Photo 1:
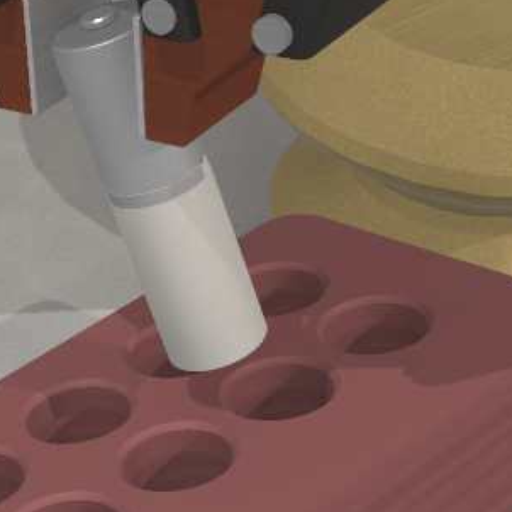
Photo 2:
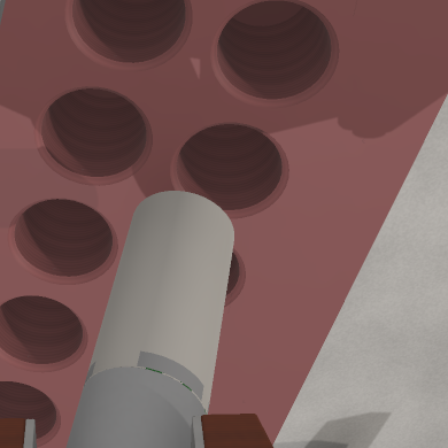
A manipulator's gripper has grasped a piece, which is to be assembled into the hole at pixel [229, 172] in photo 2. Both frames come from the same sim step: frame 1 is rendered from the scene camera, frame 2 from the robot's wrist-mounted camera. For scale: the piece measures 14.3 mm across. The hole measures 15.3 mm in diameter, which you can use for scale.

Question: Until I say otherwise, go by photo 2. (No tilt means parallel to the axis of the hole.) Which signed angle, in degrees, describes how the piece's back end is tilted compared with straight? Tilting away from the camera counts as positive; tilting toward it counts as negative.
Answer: +5°
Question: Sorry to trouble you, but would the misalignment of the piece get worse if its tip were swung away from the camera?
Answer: No
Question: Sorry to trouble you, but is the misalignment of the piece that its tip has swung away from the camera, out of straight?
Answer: No
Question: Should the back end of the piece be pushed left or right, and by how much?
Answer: Right, 8°
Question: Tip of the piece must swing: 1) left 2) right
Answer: 1
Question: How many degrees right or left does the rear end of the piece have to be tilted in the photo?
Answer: 8° right.
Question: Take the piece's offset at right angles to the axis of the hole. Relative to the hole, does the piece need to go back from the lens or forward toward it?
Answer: Forward toward the lens, 3 mm.
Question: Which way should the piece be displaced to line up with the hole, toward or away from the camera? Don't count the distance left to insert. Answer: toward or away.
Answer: toward
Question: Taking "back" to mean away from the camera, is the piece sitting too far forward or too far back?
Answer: too far back
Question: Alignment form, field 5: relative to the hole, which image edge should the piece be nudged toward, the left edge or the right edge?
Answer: Right edge
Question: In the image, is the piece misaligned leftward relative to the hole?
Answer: Yes
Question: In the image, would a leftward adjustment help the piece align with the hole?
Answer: No
